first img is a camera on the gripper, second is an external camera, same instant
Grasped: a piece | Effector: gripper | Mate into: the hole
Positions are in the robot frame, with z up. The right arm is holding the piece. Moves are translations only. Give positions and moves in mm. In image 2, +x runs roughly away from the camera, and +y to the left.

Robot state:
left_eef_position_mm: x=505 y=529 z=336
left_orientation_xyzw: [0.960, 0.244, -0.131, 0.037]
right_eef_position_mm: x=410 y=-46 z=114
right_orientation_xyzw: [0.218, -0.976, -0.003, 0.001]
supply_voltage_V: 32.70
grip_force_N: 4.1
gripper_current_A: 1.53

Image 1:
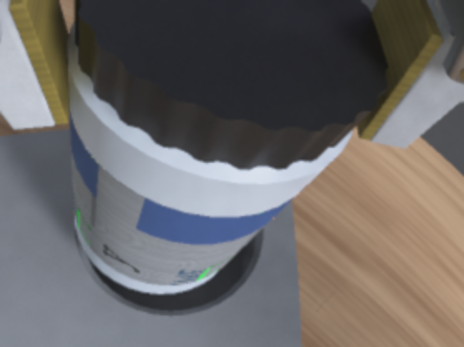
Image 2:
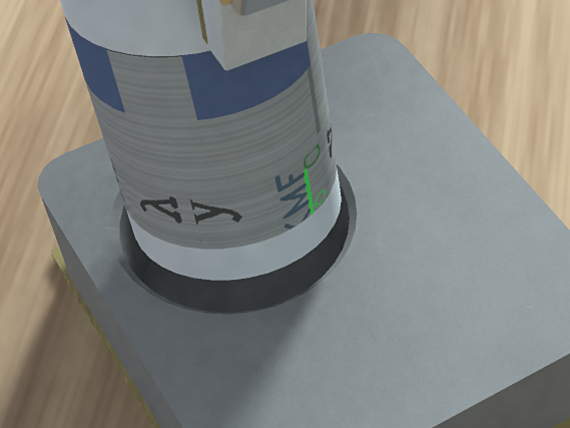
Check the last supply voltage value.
32.70 V
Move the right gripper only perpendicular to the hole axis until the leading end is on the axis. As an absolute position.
x=414 y=-44 z=114
